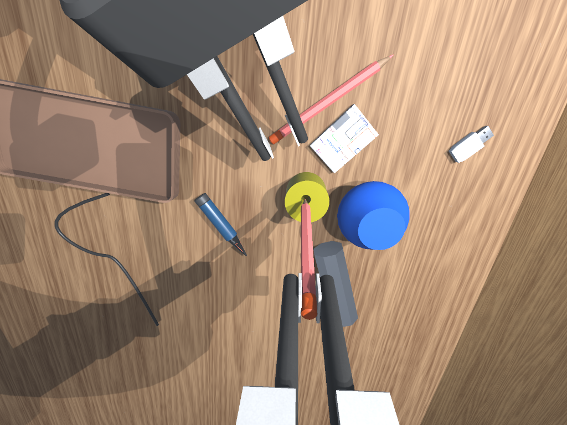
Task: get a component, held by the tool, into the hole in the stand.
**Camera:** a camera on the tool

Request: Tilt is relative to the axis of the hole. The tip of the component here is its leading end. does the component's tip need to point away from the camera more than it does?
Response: yes

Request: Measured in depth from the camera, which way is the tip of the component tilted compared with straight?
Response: Toward the camera
